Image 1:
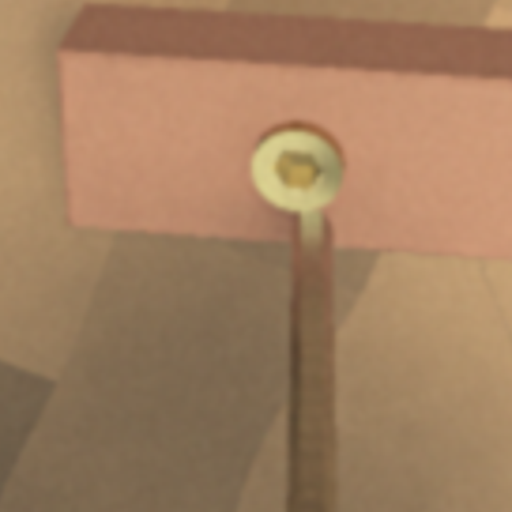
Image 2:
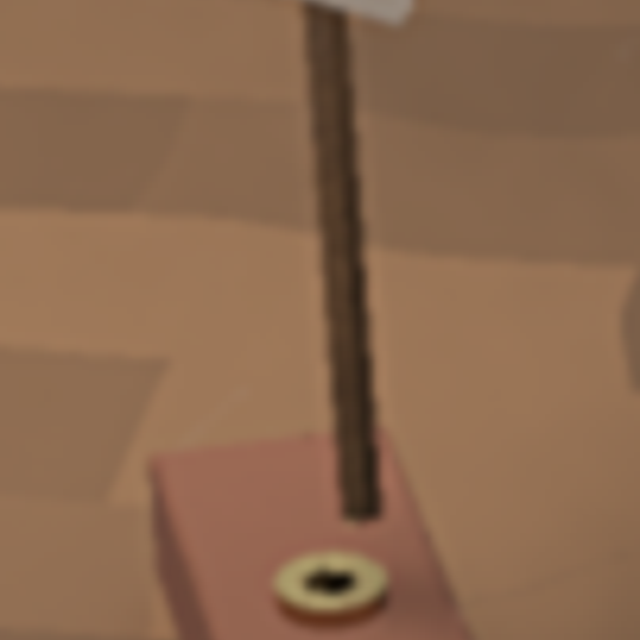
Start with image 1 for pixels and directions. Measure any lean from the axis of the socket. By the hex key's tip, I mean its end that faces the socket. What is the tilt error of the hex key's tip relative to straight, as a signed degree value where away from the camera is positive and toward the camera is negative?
+2°
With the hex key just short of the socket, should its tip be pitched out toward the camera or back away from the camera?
Out toward the camera
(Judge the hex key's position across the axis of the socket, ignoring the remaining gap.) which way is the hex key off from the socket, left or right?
right
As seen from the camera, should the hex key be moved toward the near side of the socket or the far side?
near
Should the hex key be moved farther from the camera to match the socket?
No
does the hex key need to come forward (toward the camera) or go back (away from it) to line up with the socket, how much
forward, 2.4 mm
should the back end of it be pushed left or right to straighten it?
left
